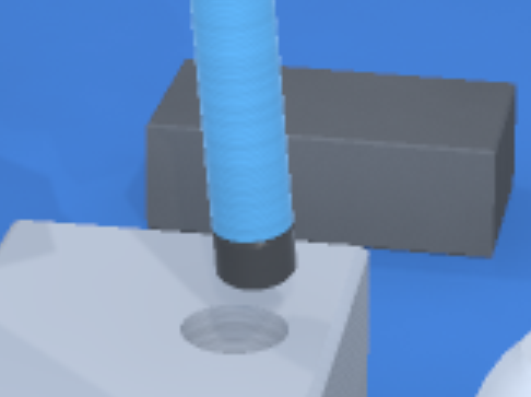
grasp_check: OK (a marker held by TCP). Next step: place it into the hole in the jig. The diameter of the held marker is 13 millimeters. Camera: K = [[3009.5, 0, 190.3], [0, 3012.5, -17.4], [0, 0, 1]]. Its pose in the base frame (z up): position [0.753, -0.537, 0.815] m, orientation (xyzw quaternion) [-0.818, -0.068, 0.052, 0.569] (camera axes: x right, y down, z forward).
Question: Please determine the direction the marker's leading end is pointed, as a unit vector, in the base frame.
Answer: [0.07, 0.08, -0.99]

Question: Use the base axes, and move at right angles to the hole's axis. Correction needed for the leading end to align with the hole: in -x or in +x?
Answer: -x

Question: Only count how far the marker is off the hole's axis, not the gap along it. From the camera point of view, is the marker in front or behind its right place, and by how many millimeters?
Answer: Behind, 4 mm

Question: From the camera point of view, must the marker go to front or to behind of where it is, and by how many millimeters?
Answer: To front, 4 mm

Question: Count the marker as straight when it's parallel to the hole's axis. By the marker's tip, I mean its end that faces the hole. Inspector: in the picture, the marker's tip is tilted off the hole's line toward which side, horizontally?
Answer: Right

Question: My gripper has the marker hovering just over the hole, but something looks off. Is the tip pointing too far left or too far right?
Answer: Too far right.

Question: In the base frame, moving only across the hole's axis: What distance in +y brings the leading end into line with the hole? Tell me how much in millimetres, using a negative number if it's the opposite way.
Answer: -5

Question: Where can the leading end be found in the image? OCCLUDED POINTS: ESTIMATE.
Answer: (256, 273)

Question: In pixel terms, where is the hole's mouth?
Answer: (234, 329)

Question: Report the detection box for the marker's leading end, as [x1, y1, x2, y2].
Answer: [222, 256, 291, 290]

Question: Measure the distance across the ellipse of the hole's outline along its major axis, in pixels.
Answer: 108 px

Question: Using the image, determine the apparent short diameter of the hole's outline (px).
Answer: 49 px

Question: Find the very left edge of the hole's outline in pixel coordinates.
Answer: (180, 329)

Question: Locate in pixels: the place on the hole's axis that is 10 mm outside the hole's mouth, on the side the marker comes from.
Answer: (234, 272)

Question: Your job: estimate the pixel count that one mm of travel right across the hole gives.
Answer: 6.3

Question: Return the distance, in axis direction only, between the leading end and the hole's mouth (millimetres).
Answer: 8 mm

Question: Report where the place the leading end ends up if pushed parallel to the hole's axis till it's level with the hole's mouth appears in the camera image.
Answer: (256, 317)

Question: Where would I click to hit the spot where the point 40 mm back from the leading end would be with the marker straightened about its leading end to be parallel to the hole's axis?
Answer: (256, 39)
